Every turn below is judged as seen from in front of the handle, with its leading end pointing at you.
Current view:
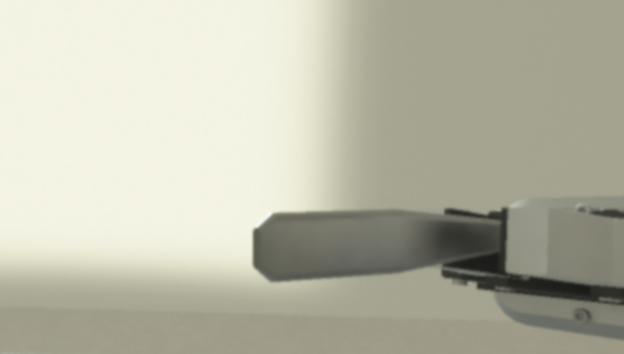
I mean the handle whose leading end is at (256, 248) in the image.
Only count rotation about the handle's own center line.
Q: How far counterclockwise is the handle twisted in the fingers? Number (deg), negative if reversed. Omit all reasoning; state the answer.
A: -5
